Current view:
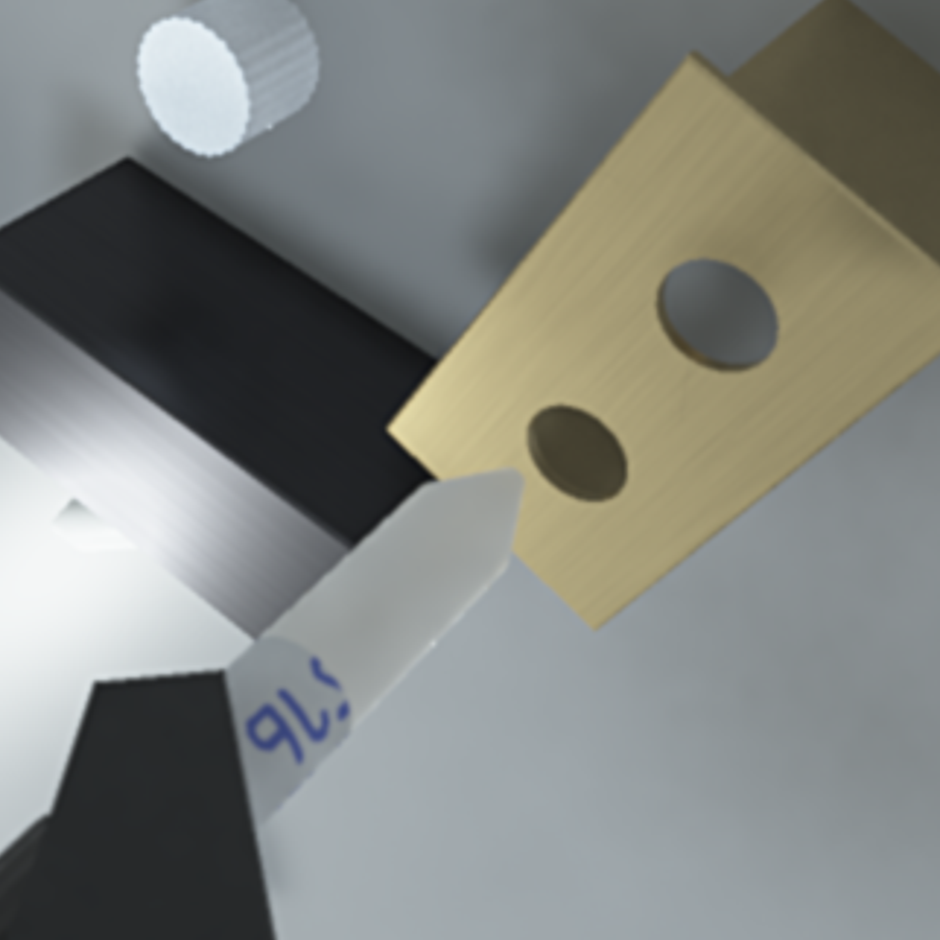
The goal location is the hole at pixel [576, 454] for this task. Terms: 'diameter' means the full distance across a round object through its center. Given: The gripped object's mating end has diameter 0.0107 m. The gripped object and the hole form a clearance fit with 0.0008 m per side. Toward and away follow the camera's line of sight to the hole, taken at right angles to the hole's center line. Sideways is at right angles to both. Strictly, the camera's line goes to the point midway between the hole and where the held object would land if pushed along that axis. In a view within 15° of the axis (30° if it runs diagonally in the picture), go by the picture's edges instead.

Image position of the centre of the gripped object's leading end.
(513, 478)

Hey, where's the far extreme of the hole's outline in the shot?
(548, 481)

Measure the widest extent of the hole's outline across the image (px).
115 px

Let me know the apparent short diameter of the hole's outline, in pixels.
80 px

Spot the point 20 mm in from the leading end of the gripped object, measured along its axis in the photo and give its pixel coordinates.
(397, 592)

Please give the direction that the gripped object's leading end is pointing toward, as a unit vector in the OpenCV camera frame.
[0.65, -0.44, 0.62]

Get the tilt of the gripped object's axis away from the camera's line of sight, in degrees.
46°

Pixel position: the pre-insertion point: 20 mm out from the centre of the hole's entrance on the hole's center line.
(479, 552)

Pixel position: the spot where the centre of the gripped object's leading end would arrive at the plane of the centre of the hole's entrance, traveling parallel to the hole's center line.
(605, 387)

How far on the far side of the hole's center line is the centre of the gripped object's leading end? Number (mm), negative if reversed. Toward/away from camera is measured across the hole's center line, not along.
-10.0

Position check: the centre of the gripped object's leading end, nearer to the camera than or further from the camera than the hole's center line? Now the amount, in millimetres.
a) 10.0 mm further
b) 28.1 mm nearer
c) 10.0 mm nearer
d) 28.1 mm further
c
